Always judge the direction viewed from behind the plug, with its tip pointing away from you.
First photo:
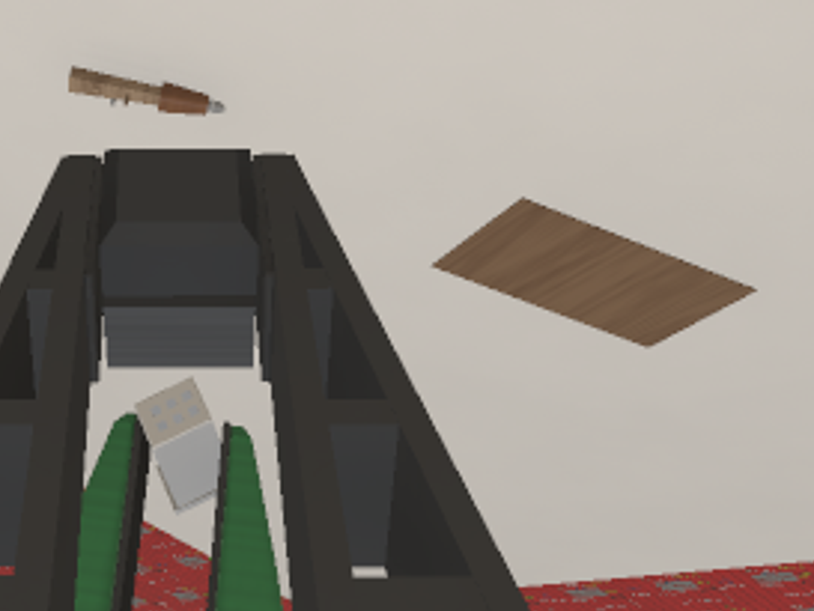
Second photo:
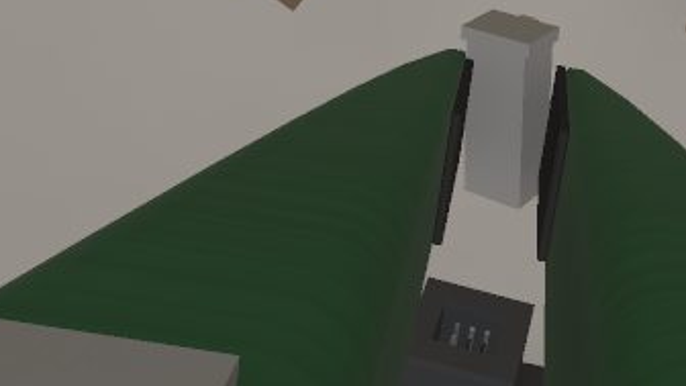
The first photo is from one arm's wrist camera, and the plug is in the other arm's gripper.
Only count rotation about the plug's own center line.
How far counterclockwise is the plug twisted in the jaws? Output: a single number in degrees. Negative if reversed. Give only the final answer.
-30

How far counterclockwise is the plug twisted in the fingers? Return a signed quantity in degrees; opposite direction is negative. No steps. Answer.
-30
